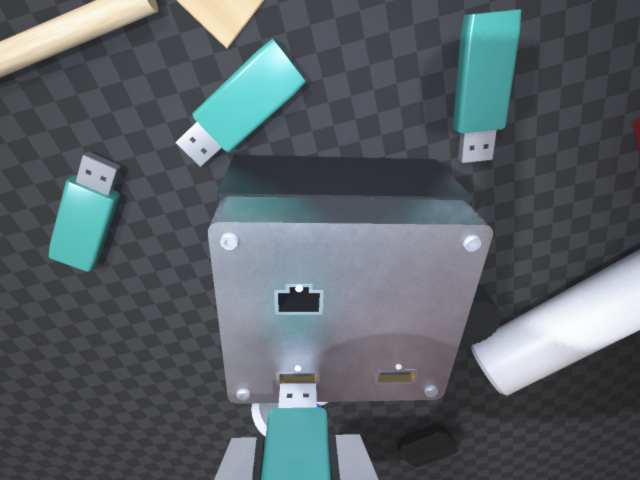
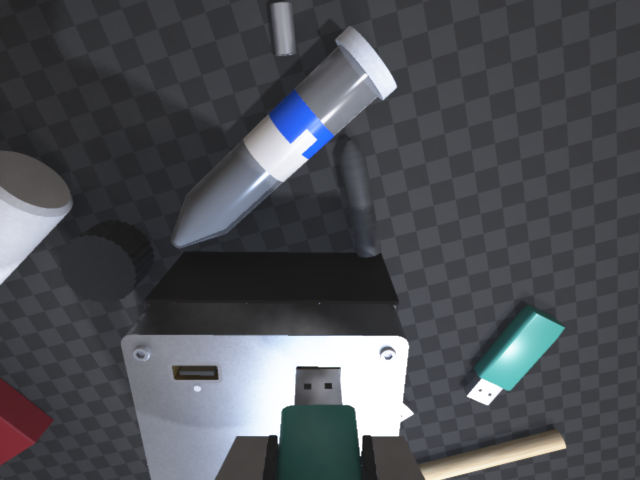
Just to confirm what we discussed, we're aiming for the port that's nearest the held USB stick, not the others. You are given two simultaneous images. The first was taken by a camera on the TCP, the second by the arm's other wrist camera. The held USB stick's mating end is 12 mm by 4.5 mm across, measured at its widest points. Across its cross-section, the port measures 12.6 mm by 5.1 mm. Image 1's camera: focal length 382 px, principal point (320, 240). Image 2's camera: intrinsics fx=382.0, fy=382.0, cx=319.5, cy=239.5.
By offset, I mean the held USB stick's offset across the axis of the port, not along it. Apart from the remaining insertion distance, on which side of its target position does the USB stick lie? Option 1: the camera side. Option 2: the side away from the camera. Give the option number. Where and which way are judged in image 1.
2
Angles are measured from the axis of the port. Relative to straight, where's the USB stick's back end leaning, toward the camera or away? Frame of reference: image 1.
It's leaning toward the camera.
